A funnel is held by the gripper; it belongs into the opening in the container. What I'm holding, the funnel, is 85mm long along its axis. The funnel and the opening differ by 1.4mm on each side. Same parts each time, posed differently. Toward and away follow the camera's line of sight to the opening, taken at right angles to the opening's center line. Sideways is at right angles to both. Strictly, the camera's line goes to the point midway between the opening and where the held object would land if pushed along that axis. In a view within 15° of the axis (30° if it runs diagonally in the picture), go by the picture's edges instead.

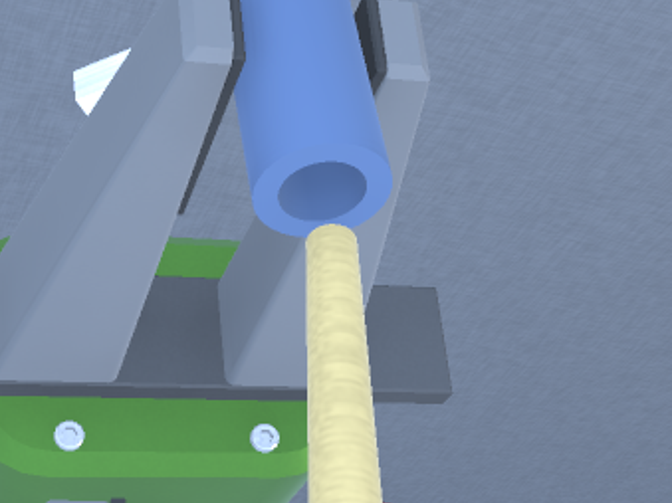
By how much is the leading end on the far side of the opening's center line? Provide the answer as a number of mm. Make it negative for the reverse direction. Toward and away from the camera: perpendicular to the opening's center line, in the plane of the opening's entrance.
3.7
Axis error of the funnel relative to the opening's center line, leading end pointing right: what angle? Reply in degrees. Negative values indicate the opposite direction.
6
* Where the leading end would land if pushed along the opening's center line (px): [325, 212]

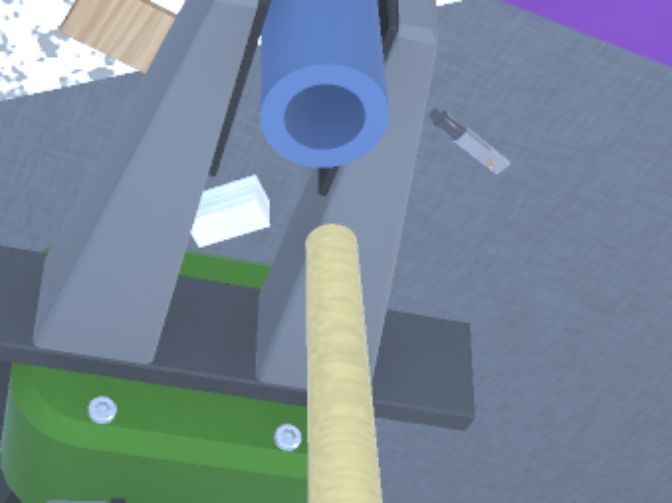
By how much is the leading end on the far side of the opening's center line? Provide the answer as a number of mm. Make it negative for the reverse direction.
0.0
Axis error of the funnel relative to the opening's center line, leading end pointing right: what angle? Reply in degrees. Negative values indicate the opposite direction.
0
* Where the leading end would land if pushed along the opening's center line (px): [324, 117]

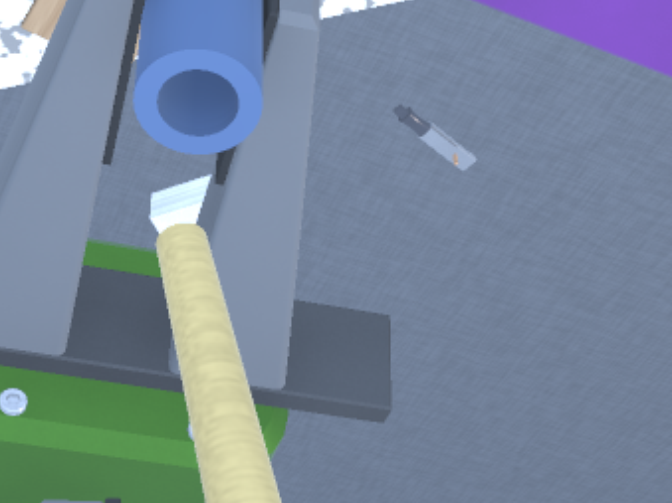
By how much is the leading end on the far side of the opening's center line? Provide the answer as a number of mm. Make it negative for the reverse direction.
1.1
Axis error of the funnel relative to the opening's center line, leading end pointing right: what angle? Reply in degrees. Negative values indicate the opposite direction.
-11
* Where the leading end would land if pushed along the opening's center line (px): [188, 110]

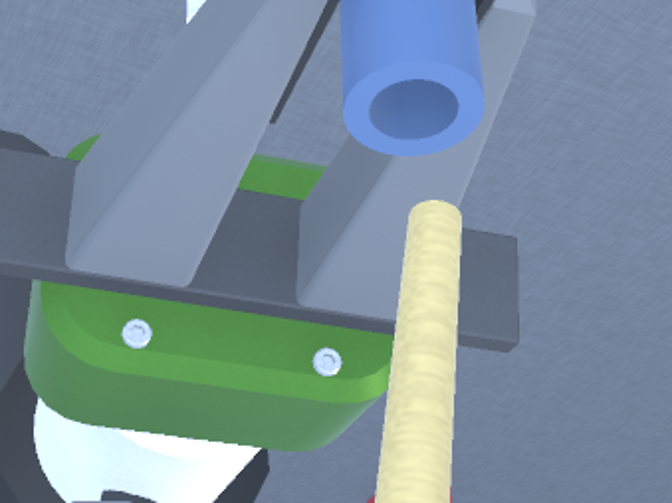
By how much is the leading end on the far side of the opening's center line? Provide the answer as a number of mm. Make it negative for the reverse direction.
2.8
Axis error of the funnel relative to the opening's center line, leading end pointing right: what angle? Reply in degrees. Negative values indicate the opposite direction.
6
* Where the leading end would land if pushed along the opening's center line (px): [428, 125]

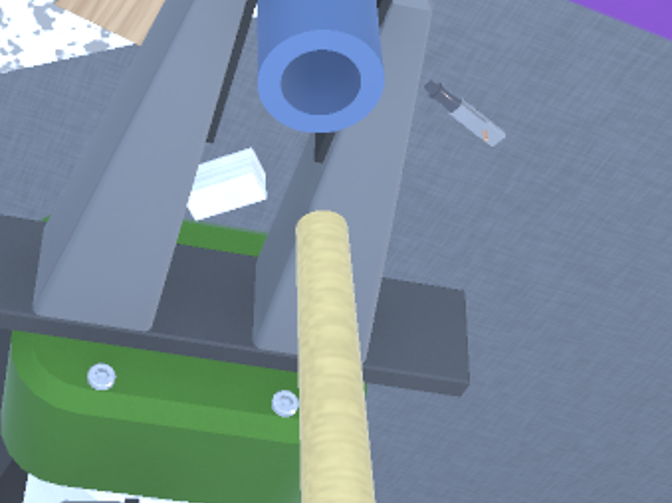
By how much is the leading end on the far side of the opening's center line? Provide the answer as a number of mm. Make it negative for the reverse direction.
-1.3
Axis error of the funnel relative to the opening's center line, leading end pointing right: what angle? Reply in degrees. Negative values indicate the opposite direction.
0
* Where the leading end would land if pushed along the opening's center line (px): [313, 75]

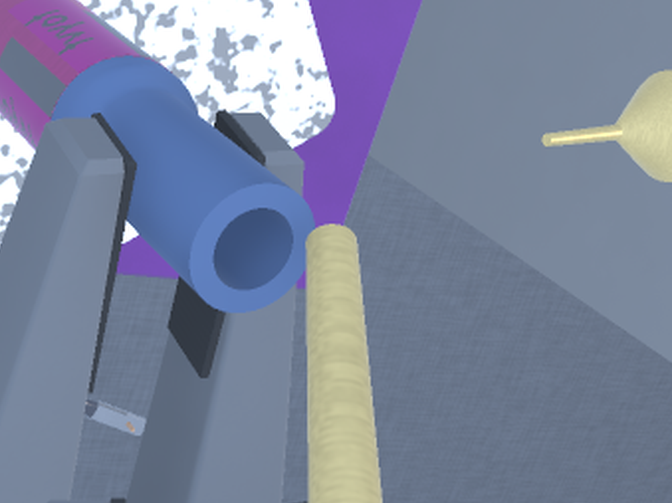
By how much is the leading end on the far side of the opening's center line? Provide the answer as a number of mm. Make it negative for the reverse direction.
5.5
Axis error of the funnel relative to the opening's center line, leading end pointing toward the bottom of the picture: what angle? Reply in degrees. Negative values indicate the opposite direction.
-30
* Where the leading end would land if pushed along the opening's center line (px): [318, 232]
